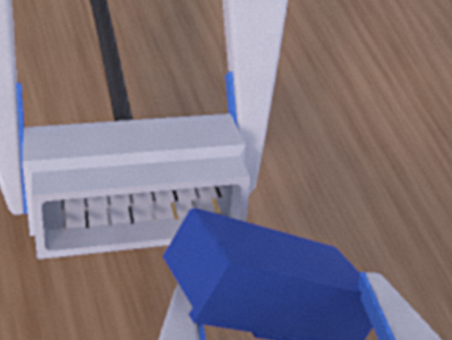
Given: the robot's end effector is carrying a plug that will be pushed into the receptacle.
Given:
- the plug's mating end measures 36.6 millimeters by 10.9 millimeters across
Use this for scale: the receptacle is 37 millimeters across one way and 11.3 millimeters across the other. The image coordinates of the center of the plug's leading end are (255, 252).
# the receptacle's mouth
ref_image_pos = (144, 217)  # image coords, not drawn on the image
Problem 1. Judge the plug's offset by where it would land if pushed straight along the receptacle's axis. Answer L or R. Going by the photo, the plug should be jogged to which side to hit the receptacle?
L
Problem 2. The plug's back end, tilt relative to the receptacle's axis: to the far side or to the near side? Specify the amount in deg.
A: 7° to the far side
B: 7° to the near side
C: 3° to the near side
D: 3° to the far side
D
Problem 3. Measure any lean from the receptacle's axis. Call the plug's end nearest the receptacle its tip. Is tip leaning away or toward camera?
toward
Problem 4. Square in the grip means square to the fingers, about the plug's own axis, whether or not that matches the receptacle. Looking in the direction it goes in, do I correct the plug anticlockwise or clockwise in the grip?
anticlockwise
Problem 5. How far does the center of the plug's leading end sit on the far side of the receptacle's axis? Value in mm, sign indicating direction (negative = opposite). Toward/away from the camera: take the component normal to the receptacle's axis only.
+8.2
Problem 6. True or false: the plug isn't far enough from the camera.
False
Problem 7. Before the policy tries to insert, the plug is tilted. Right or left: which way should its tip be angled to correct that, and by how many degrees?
Right, 12 degrees
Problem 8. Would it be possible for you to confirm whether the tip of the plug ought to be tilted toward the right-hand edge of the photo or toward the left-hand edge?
It ought to be tilted toward the right-hand edge.
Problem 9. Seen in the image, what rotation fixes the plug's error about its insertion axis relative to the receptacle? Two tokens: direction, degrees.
anticlockwise 30
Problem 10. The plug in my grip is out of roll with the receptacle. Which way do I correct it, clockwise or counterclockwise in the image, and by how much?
Counterclockwise, by 30°.
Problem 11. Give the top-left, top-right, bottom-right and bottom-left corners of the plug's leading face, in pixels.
(190, 205), (337, 246), (309, 290), (160, 257)
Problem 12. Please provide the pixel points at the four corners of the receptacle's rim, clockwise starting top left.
(40, 201), (242, 183), (238, 231), (45, 251)
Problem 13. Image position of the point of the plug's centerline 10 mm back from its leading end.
(282, 286)
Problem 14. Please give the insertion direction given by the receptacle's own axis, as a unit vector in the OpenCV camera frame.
[-0.23, -0.47, 0.85]
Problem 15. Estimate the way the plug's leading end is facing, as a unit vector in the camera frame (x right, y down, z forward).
[-0.42, -0.45, 0.79]
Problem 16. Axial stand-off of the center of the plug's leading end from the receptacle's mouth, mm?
9.7 mm
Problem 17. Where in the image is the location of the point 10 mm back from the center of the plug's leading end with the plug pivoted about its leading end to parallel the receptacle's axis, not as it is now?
(271, 288)
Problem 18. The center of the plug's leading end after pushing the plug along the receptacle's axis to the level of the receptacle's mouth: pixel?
(242, 220)
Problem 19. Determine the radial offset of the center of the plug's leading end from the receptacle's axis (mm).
19.3
